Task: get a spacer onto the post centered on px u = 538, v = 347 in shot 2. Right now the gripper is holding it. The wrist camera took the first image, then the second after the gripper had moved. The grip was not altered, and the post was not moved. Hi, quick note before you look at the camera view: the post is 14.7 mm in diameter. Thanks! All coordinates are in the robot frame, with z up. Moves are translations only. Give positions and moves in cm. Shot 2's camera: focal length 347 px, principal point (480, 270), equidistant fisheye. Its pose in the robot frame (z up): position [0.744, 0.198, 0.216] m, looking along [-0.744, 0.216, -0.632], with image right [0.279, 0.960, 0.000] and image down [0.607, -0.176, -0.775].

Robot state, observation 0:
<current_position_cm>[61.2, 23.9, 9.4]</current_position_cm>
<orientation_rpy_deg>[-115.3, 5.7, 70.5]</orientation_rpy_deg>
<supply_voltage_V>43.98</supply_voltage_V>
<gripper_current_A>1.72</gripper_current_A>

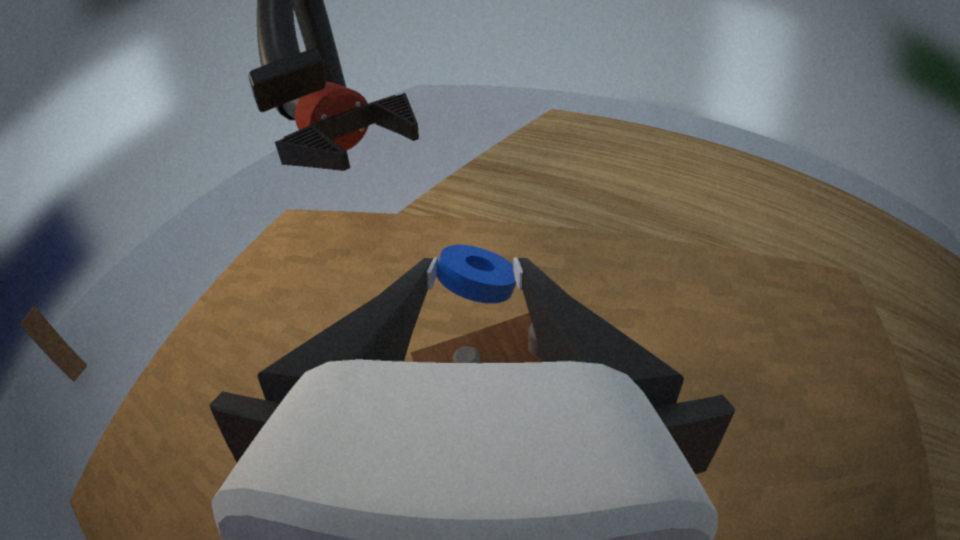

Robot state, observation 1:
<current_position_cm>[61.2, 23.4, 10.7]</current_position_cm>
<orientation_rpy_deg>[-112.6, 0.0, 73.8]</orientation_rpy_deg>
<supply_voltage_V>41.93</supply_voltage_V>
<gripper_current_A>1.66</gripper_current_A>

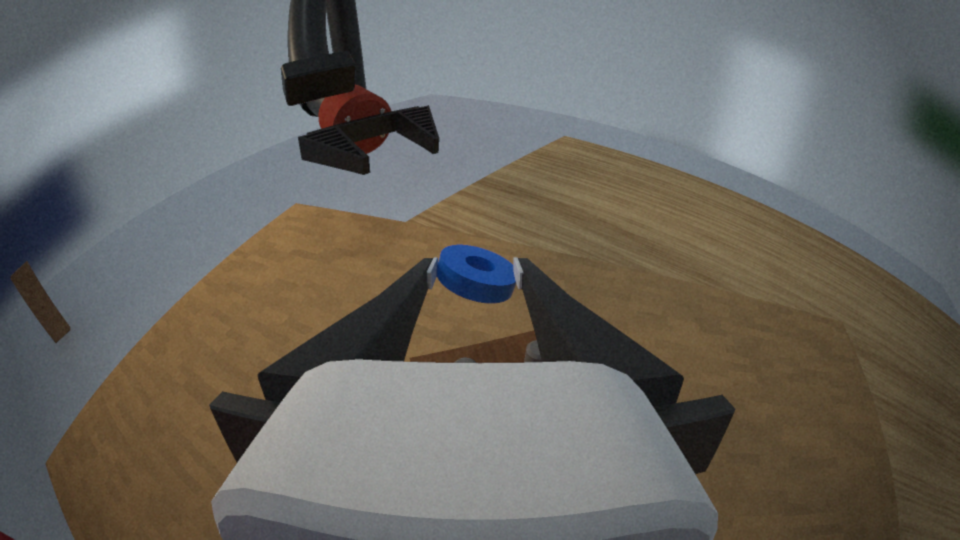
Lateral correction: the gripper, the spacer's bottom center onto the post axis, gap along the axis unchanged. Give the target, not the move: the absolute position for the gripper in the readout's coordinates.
[62.7, 26.9, 10.7]
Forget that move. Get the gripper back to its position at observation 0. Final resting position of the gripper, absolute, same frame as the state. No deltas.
[61.2, 23.9, 9.4]
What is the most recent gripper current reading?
1.66 A
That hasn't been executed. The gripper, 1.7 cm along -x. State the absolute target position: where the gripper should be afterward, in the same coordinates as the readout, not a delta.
[59.5, 23.4, 10.7]
